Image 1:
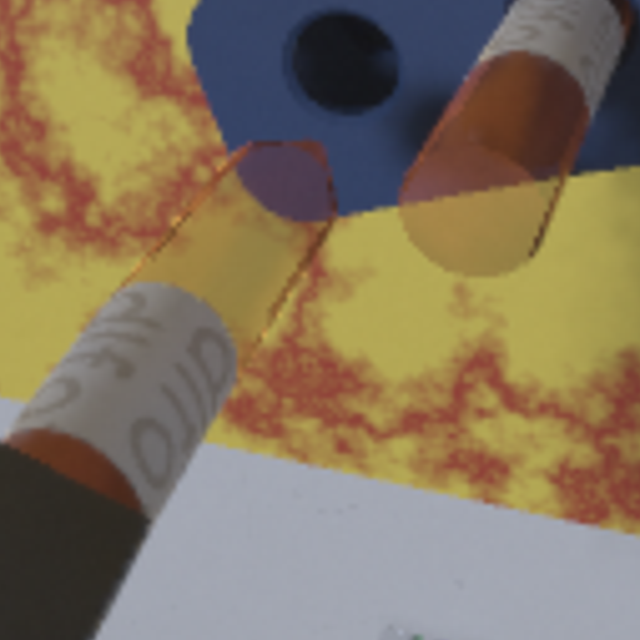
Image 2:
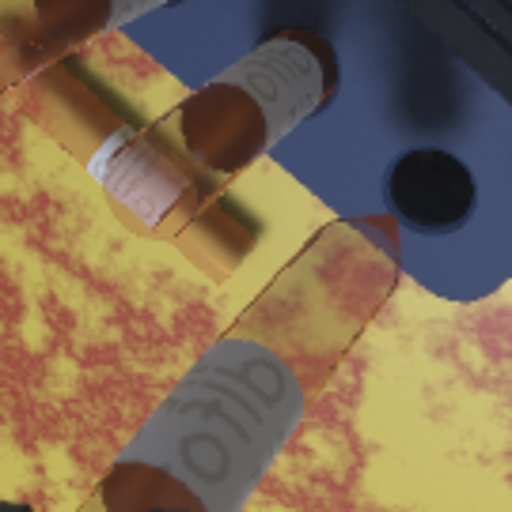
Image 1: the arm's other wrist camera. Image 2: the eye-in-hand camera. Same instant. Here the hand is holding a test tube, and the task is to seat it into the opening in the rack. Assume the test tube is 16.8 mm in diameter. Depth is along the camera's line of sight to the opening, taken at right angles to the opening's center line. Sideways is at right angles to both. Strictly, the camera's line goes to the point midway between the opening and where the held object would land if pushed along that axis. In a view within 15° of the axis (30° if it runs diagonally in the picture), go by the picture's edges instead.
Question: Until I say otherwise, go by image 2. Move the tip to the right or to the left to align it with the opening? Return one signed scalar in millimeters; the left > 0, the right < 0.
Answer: -0.1
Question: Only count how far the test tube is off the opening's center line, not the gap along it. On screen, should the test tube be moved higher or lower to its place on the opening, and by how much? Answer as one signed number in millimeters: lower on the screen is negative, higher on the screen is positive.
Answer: -4.4 mm
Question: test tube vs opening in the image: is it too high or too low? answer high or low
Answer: high
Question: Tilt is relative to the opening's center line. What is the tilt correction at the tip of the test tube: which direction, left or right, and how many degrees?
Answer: Left, 5°
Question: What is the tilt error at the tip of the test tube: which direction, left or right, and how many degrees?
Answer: Right, 5°
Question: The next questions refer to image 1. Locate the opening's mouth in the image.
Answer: (342, 68)
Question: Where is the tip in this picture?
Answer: (311, 153)
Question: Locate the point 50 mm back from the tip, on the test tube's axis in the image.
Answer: (173, 340)
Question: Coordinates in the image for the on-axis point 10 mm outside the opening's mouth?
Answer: (320, 96)
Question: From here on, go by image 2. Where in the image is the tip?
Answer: (388, 223)
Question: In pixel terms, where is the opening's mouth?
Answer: (429, 191)
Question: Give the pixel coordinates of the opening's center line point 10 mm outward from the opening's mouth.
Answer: (415, 211)
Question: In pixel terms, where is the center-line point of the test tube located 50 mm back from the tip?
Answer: (257, 380)
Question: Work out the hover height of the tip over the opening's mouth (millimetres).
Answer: 24.7 mm
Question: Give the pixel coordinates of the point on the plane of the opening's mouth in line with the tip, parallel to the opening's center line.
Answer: (425, 171)
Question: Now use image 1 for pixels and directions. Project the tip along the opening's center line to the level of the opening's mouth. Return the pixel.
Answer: (367, 80)
